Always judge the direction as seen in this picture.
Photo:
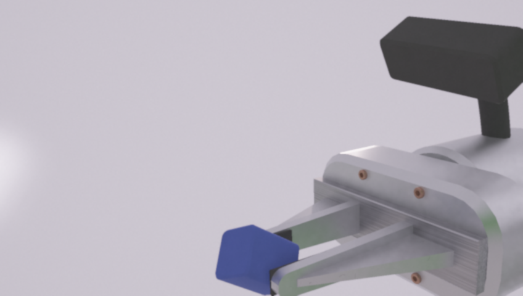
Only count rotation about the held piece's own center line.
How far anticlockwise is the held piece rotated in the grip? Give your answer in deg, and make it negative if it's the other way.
+28
